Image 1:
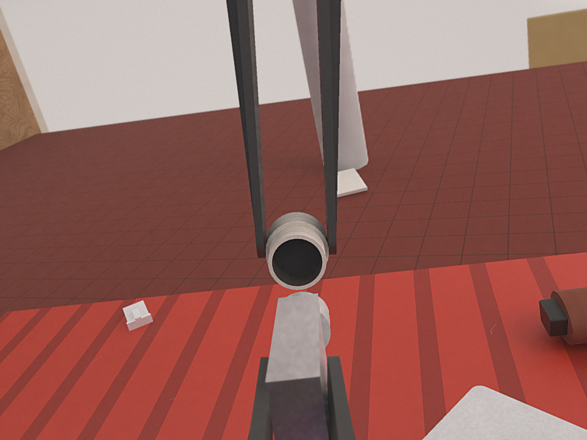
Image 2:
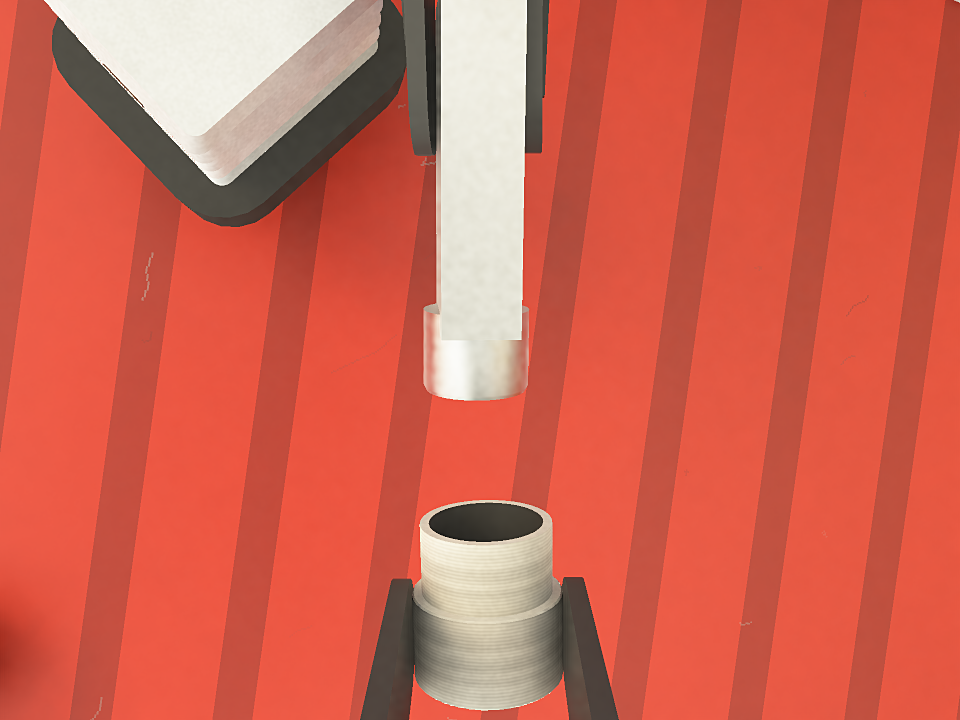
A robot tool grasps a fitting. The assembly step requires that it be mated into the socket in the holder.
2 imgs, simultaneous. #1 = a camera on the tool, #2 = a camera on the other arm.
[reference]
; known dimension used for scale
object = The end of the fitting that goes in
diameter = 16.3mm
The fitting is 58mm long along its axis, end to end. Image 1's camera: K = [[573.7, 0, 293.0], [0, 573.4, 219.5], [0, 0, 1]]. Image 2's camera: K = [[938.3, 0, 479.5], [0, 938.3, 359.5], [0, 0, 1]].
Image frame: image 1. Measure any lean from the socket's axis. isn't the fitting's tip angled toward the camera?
no

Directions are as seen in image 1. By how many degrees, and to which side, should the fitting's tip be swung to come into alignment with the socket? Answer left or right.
1.6 degrees, left

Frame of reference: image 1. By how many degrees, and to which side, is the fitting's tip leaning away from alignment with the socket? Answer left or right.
1.6 degrees, right

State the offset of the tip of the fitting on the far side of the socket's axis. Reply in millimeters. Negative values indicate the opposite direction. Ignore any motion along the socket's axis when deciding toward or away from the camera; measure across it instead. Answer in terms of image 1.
11.0

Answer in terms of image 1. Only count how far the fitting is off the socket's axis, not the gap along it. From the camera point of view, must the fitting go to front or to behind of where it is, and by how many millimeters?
To front, 11.0 mm

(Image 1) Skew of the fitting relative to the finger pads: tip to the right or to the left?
right
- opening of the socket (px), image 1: (297, 262)
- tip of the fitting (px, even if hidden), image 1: (303, 315)
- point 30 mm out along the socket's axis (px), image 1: (297, 298)
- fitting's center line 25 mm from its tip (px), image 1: (301, 352)
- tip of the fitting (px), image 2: (475, 388)
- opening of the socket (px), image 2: (485, 521)
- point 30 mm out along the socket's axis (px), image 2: (481, 320)
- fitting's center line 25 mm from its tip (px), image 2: (476, 227)
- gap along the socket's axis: 17.8 mm
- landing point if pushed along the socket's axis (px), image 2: (478, 497)
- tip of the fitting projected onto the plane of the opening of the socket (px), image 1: (302, 293)

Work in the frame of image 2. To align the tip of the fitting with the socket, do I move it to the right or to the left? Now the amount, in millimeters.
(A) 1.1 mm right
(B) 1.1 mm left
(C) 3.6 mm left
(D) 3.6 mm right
A

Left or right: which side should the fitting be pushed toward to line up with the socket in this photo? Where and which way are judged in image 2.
right
